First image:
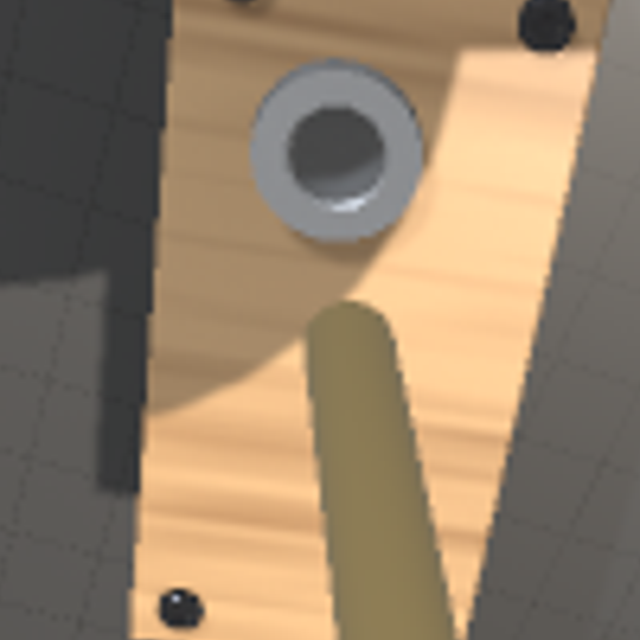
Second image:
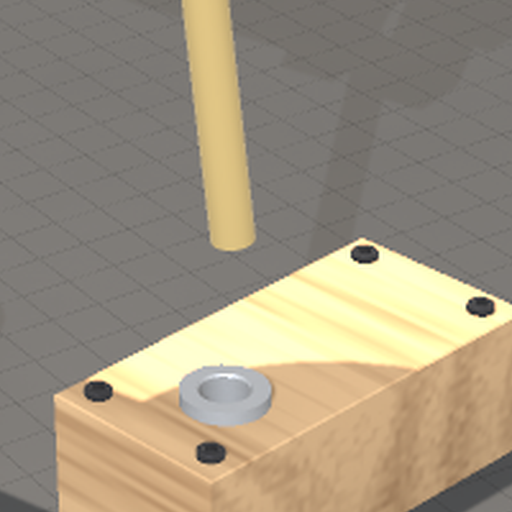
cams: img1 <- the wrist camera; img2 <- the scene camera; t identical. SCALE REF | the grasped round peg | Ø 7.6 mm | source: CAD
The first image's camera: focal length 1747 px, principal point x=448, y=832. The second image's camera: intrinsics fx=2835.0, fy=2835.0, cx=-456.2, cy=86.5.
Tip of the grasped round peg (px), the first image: x=349, y=345
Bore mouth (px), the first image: x=337, y=158
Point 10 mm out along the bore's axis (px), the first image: x=336, y=204
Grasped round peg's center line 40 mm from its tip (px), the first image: x=391, y=607
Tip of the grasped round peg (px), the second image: x=233, y=239
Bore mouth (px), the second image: x=224, y=388
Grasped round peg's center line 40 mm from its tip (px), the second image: x=208, y=31
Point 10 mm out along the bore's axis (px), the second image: x=224, y=339
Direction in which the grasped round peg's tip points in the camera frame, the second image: [0.20, 0.88, 0.42]
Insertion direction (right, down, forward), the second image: [0.11, 0.89, 0.43]
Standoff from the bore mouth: 27.6 mm
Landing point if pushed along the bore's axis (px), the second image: x=234, y=375
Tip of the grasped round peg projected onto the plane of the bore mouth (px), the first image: x=348, y=203

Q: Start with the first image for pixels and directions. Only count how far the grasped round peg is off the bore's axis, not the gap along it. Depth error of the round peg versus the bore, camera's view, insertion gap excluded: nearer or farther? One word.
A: farther

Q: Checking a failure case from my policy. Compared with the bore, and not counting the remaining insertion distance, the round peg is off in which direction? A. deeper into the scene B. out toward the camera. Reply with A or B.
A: A

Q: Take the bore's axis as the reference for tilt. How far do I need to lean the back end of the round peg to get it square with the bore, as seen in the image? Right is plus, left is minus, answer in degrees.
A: -4°

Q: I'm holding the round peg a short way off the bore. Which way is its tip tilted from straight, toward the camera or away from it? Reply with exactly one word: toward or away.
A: away

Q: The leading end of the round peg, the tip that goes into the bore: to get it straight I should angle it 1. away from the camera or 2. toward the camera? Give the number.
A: 2

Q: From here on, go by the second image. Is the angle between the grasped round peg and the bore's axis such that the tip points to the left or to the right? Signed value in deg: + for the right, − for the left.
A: 5

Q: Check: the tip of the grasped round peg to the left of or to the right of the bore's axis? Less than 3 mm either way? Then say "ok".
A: ok

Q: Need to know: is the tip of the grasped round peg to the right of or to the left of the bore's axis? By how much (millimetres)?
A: Right, 1.7 mm
